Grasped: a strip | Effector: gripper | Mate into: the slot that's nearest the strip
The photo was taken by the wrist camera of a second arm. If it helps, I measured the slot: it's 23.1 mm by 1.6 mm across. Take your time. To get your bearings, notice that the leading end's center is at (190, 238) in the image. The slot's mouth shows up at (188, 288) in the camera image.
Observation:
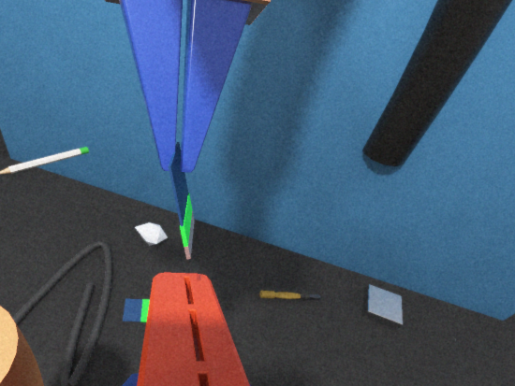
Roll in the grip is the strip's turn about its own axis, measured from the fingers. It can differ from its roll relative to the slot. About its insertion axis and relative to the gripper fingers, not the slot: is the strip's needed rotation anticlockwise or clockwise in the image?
anticlockwise
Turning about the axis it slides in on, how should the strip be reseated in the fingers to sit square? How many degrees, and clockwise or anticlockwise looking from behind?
12 degrees anticlockwise
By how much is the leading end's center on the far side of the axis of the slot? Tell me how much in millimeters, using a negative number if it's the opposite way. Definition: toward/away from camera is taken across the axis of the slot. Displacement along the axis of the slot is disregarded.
2.4
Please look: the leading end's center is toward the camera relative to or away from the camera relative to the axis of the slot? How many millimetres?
Away, 2.4 mm
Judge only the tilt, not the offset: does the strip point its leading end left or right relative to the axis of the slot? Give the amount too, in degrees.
Right, 12°
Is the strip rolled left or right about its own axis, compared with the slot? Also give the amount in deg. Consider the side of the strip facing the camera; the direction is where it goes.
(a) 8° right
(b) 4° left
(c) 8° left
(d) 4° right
c
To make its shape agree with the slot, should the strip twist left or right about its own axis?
Right
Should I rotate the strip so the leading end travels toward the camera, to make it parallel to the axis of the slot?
Yes
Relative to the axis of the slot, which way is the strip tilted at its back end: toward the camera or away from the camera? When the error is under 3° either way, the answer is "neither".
Toward
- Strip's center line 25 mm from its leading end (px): (174, 155)
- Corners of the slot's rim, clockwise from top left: (184, 276), (189, 276), (194, 303), (188, 303)
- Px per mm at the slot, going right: 3.3
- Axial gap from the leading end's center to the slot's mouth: 15.1 mm
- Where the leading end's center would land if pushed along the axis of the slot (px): (188, 285)
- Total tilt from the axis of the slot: 22°
